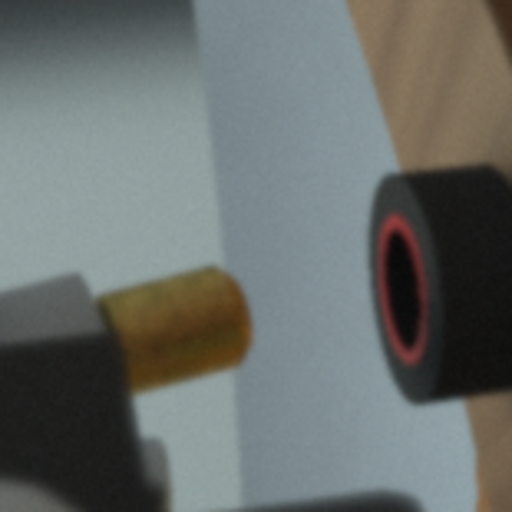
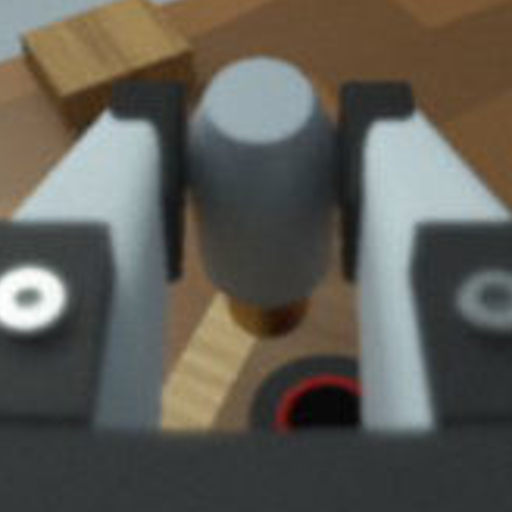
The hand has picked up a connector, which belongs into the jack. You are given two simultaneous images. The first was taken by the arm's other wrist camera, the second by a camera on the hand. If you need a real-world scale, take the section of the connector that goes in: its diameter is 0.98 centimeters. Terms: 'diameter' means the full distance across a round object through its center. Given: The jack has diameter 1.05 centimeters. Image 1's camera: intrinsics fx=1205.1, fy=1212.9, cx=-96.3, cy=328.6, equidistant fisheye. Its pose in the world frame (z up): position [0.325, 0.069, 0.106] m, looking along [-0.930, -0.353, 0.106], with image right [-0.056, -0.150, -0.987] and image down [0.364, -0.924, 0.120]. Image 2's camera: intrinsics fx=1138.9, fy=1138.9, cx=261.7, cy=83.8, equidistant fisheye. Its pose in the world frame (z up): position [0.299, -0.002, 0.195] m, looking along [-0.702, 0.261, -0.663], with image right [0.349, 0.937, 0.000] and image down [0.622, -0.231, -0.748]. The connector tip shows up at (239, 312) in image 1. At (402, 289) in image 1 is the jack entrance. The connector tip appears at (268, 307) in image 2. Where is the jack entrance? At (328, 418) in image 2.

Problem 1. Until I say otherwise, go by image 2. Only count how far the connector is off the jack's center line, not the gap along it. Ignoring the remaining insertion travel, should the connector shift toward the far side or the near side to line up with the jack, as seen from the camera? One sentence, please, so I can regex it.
It should shift toward the near side.
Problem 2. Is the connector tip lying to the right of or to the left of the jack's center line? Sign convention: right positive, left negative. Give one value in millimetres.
-8
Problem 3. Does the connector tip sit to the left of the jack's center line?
Yes
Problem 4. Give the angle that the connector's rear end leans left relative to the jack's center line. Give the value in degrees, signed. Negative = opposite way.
1.0
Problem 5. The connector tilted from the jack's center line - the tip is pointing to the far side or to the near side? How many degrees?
Far side, 9.7 degrees
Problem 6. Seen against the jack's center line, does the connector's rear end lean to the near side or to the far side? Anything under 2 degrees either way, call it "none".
Near side
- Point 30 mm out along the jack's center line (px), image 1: (56, 332)
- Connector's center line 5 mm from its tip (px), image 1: (189, 325)
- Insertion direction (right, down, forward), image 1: [0.99, -0.12, -0.11]
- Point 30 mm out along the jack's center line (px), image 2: (341, 265)
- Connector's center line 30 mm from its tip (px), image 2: (262, 162)
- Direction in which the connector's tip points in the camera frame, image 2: [0.03, 0.63, 0.78]
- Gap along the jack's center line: 13 mm
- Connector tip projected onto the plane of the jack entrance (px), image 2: (268, 367)
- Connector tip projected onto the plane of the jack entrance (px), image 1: (369, 296)
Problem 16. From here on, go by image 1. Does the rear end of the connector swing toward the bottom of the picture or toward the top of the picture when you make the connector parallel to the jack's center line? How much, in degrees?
Up, 7.6 degrees
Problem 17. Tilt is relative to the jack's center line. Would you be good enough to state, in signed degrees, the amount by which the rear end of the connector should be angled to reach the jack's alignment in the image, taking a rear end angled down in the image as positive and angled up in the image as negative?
-7.6°
